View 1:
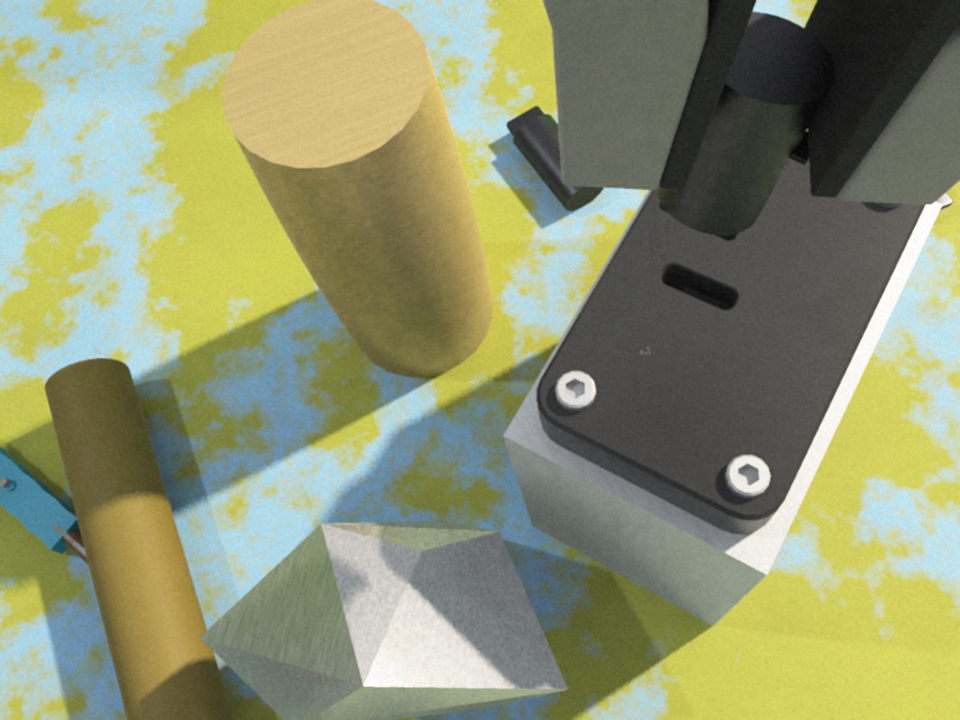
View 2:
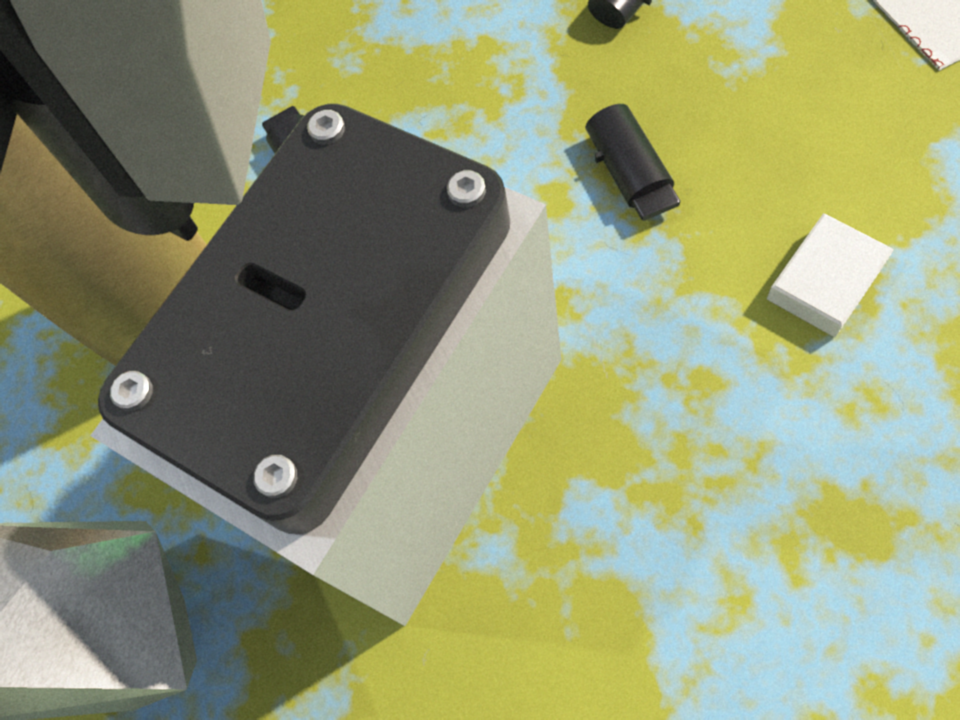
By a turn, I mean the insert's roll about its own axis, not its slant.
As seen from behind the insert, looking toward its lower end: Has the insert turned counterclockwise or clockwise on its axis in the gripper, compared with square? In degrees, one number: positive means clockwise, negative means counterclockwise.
25
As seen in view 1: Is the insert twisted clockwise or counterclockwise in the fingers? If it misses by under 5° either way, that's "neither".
clockwise
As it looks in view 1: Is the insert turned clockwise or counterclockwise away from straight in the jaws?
clockwise
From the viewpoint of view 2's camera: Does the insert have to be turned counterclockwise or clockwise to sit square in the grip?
counterclockwise
